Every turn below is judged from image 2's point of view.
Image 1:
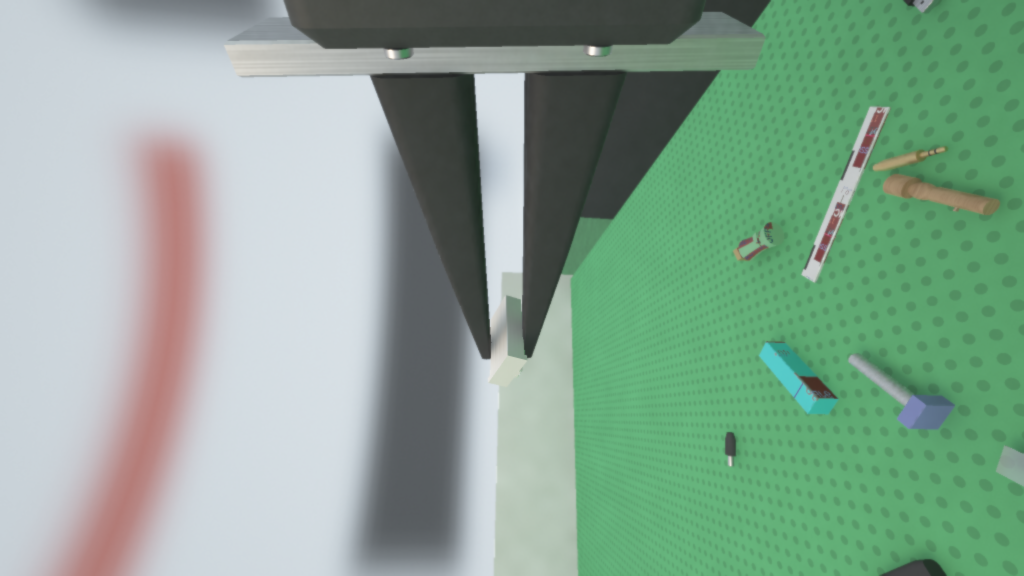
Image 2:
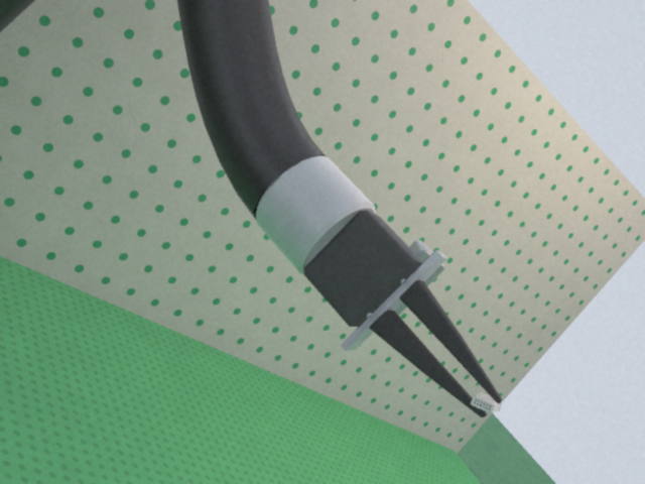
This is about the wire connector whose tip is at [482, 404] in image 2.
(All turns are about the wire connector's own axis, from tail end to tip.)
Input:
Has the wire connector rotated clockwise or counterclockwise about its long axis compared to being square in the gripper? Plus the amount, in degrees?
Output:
Counterclockwise, 25 deg
